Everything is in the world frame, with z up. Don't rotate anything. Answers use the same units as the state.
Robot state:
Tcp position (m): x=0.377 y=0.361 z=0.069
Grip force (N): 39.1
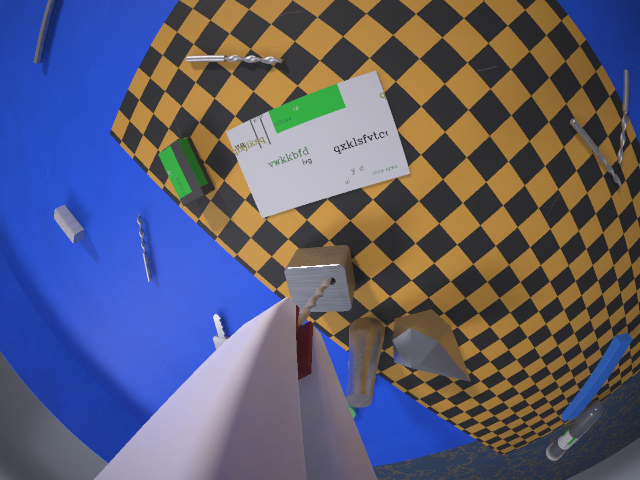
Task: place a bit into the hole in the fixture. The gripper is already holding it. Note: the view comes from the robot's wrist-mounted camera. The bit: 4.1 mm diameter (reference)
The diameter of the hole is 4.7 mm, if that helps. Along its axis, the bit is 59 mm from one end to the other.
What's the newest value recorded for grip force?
39.1 N
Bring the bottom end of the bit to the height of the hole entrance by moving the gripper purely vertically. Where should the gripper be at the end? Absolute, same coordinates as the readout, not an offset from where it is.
x=0.377 y=0.361 z=0.064
